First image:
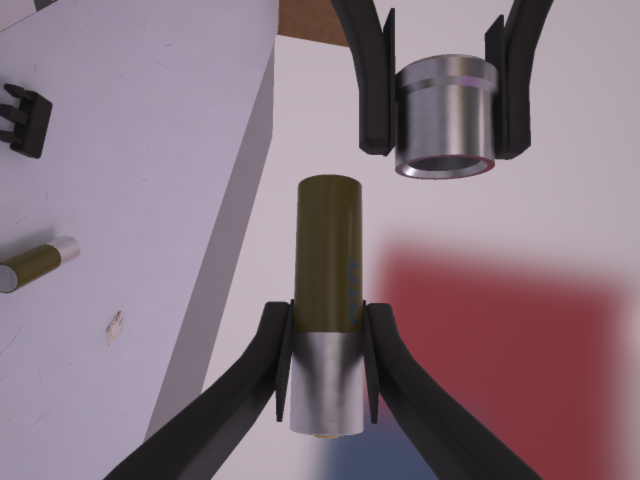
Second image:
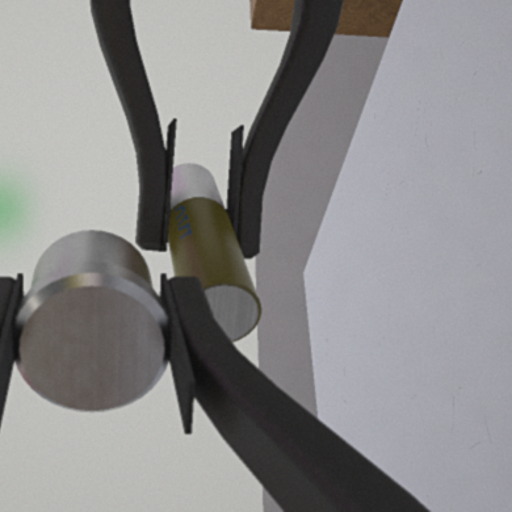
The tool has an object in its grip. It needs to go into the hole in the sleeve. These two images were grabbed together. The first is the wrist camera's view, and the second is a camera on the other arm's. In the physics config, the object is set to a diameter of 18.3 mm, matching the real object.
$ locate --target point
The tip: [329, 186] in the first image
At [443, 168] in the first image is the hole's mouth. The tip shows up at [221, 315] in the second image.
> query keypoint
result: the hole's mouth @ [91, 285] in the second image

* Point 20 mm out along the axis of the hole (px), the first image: [444, 242]
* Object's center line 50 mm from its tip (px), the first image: [327, 368]
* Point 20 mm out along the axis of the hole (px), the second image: [91, 248]
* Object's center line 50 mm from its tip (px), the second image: [193, 210]
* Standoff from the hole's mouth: 3.7 mm
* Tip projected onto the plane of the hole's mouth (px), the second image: [225, 323]
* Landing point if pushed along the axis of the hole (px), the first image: [330, 173]
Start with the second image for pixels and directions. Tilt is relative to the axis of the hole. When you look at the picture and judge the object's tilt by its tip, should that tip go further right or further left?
The tip should go further right.
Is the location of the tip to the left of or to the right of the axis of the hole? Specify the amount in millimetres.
Right, 27.0 mm
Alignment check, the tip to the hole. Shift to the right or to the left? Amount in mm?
Left, 27.0 mm
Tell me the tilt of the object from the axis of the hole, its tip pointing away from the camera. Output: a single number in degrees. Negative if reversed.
9
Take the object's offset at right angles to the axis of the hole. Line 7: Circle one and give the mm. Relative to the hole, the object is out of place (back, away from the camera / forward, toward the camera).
Back, away from the camera, 15.9 mm
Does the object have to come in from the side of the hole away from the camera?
Yes
